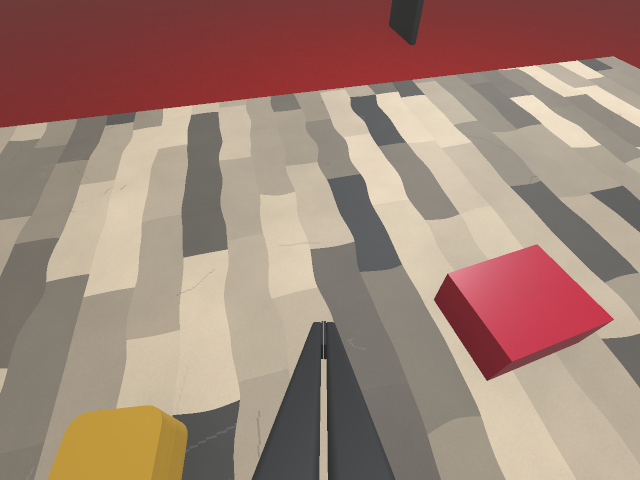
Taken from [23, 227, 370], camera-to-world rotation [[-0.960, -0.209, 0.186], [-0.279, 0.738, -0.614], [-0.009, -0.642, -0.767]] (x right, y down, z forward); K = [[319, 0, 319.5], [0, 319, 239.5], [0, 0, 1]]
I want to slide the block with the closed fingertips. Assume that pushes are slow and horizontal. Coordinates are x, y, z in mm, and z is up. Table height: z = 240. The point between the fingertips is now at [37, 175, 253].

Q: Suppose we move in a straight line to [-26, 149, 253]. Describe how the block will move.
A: It slides along with almost no turn.
